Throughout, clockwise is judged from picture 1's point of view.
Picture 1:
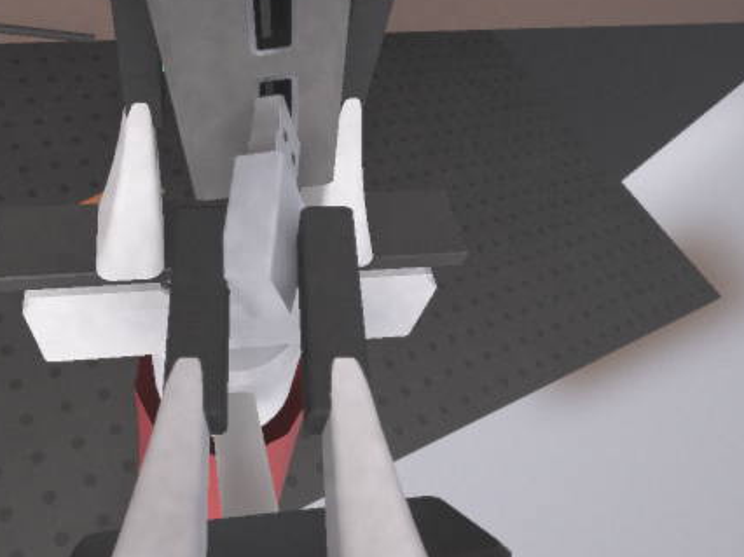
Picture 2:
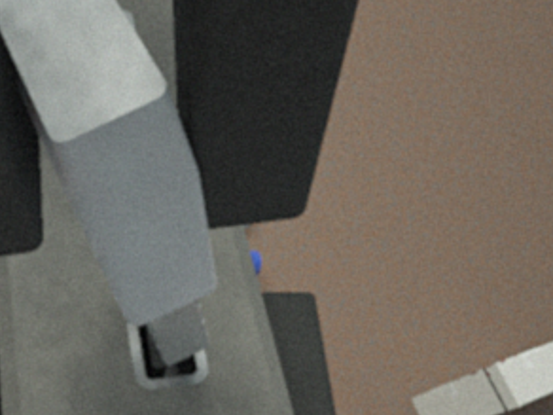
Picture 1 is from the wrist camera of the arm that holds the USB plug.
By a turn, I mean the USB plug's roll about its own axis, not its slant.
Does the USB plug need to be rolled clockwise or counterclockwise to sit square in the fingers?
Clockwise
